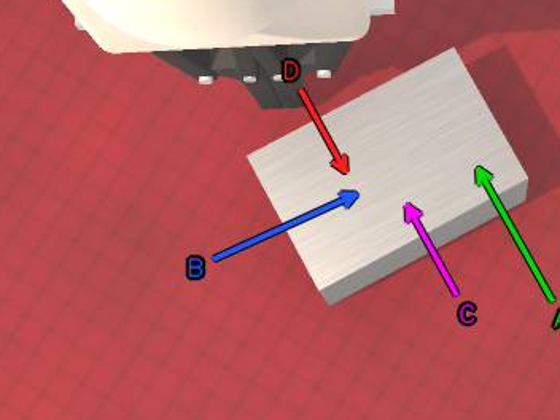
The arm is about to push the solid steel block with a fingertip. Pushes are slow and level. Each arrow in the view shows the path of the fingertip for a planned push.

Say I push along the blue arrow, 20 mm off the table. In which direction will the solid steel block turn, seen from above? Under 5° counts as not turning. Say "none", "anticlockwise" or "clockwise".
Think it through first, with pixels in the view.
The push goes from (215, 258) to (355, 194).
In the view, it goes mostly right.
The center of mass is at (390, 179).
The push's line passes through the center of mass.
Pushing right, through the center of mass, slides it with almost no turn.
Answer: none
